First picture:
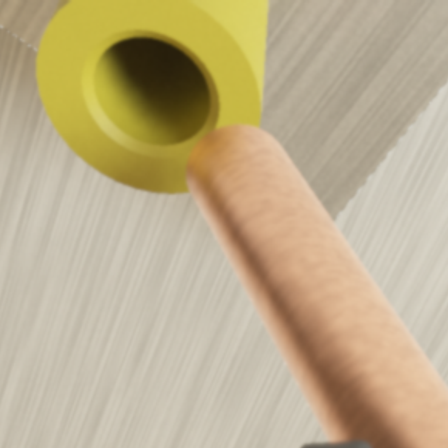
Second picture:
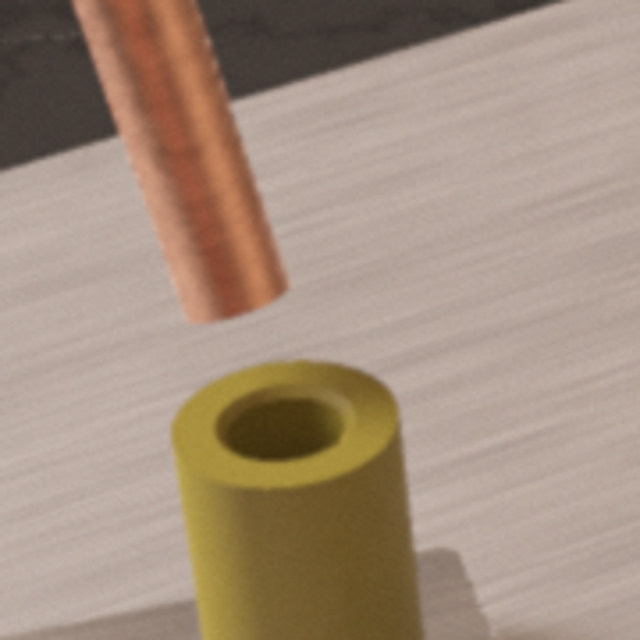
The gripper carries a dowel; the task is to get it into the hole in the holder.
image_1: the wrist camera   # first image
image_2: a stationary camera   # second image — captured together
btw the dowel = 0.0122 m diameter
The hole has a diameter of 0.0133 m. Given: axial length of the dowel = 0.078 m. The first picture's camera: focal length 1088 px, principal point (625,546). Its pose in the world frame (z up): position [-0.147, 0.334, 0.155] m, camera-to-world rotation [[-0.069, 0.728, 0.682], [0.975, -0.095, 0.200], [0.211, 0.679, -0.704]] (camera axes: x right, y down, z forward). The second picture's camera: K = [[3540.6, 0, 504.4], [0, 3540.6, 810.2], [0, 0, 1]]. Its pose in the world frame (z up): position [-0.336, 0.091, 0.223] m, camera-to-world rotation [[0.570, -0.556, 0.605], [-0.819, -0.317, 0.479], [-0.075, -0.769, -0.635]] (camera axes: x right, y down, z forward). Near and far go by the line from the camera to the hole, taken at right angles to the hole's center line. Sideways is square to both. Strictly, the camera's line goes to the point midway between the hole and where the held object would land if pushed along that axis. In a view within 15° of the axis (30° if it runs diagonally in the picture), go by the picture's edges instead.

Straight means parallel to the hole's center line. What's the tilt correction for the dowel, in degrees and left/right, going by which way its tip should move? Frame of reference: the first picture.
18° right

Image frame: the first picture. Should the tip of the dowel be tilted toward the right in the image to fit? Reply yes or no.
yes

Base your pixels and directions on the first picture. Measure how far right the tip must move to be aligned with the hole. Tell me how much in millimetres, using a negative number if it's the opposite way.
-10.8

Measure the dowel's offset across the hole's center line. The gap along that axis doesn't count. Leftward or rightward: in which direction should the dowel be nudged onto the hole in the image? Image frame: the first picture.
Leftward

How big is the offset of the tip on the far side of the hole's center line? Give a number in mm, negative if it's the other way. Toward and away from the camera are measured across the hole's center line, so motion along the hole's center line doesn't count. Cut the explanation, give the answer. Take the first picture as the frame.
+2.3

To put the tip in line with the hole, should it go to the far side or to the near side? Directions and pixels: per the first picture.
near side
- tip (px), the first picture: (238,173)
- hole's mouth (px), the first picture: (152,96)
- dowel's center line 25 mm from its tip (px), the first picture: (305,281)
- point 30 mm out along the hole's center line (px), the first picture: (124,209)
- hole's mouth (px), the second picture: (284,422)
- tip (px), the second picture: (238,300)
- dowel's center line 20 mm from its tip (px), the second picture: (178,128)
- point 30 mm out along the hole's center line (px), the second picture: (251,179)
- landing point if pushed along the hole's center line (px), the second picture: (248,374)
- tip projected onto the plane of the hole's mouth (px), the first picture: (241,140)

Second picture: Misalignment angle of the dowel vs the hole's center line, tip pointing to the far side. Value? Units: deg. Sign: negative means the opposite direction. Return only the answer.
-14
